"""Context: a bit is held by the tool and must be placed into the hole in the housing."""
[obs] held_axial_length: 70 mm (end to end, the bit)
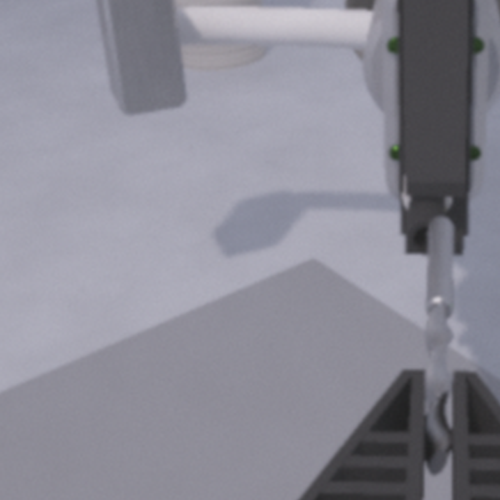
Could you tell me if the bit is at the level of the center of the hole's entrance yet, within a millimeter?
Yes
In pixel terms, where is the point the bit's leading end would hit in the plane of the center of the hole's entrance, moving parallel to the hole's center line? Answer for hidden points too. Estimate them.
(440, 225)
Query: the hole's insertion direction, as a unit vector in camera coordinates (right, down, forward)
[0.04, -0.45, 0.89]
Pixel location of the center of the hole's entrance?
(426, 238)
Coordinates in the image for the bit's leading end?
(440, 226)
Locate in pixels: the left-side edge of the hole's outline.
(413, 238)
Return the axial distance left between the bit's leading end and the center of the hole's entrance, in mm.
0
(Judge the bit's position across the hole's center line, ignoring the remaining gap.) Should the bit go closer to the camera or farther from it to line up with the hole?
Farther
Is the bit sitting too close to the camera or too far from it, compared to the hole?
Too close
